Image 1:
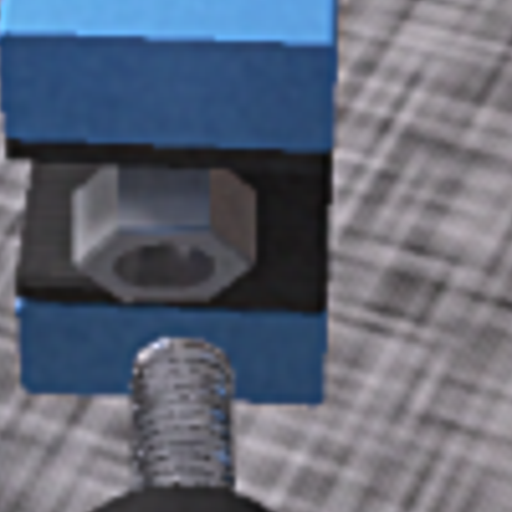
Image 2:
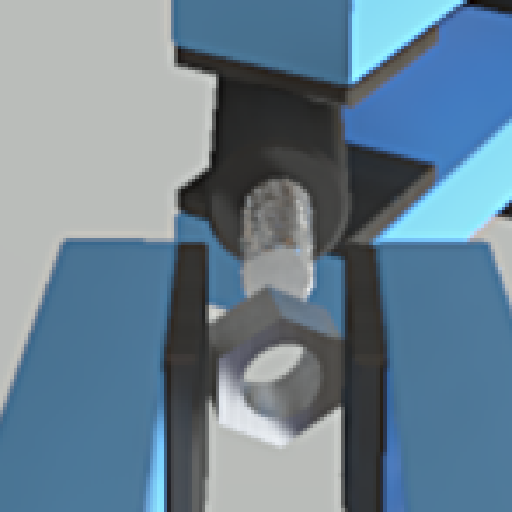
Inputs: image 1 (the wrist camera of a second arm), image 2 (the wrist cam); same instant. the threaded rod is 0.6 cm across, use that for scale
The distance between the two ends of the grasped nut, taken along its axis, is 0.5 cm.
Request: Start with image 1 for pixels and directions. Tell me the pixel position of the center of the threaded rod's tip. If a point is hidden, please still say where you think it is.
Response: x=182, y=368

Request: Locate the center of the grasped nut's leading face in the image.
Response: x=164, y=267

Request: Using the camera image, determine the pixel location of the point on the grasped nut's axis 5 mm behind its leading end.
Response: x=164, y=194

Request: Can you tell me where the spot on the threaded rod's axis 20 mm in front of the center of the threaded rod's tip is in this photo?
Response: x=182, y=119

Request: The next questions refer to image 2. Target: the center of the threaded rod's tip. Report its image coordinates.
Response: x=277, y=279

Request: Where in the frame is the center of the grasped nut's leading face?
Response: x=265, y=346

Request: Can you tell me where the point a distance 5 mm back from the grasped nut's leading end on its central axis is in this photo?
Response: x=281, y=381

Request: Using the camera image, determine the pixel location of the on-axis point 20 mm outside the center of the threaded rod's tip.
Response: x=276, y=419

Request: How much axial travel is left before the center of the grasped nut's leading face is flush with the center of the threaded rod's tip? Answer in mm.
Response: 8.5 mm

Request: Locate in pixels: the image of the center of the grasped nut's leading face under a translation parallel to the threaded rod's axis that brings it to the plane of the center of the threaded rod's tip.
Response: x=266, y=291

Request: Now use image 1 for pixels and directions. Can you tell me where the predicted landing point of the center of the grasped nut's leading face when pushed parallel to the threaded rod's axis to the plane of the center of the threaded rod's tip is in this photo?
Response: x=164, y=378

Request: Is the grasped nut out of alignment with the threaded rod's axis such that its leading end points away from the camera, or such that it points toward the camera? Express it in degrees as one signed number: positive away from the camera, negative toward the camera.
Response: +15

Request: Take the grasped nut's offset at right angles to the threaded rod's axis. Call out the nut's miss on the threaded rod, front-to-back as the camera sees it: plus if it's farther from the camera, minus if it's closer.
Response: +0.9 mm

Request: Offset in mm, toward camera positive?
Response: -0.9 mm
